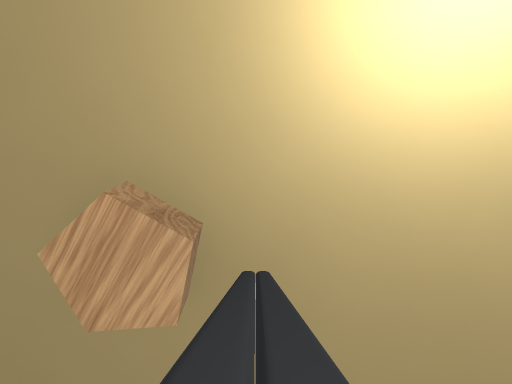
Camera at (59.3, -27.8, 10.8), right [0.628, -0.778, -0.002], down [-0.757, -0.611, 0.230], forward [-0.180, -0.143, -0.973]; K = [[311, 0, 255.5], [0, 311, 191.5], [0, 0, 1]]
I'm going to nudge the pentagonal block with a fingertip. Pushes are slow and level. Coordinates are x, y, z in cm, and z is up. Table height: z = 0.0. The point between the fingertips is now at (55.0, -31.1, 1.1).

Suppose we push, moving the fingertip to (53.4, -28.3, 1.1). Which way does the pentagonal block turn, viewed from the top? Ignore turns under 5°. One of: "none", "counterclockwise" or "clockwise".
none

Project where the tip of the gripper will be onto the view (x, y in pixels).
(160, 266)

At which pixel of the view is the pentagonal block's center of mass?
(130, 259)

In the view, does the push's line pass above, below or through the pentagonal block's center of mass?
Through it
